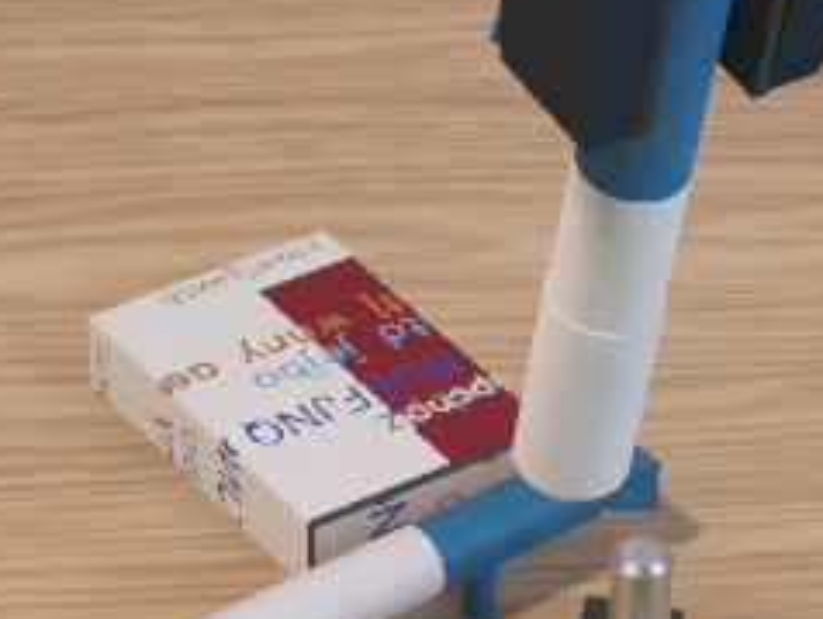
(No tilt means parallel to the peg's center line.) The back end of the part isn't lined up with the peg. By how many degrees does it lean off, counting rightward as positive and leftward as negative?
+7°

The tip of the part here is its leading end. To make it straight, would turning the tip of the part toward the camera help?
Yes

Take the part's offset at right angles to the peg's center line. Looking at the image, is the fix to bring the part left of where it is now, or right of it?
The fix is to bring it right.

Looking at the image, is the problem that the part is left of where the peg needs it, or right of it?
It's left of it.

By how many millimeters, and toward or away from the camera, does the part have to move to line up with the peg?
8.9 mm toward the camera.

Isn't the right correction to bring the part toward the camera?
Yes
